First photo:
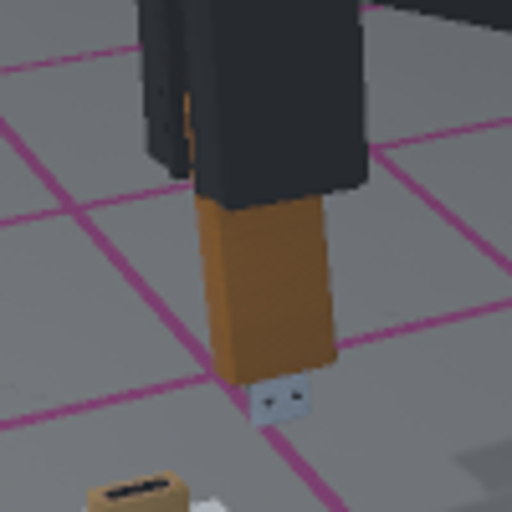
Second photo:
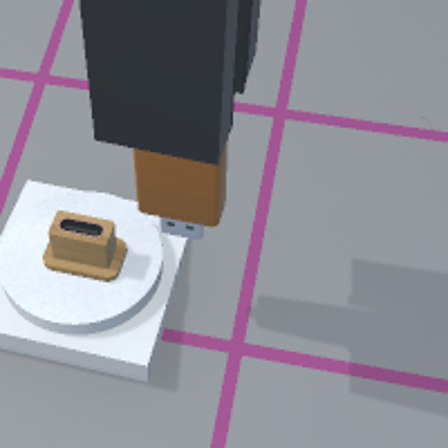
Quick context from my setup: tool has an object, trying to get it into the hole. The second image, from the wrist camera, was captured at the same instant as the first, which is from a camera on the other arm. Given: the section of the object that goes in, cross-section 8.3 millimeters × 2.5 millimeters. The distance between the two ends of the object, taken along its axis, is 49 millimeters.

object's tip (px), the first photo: (281, 419)
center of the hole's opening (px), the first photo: (137, 489)
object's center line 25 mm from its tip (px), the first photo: (262, 234)
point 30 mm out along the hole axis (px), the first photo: (117, 264)
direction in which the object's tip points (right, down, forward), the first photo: [0.07, 0.97, 0.25]
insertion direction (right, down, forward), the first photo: [0.03, 0.96, 0.26]
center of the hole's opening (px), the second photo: (81, 227)
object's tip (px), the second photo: (182, 232)
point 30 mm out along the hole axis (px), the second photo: (65, 117)
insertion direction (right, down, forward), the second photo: [0.00, 0.62, 0.79]
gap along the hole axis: 4.9 mm
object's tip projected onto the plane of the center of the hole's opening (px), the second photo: (182, 248)
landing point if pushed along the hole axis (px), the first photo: (283, 454)

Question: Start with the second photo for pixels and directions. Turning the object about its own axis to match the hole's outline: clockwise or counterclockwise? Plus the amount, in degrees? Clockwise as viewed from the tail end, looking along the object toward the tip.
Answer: counterclockwise, 1.3 degrees

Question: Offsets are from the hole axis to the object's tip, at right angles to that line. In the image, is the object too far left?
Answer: No

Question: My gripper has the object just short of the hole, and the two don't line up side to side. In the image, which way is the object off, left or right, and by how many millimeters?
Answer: Right, 19.1 mm

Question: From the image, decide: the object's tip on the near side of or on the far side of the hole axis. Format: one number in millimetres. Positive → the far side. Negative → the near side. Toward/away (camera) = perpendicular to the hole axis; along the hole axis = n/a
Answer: -6.8

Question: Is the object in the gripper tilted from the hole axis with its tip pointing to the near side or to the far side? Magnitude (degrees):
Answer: near side, 2.3 degrees
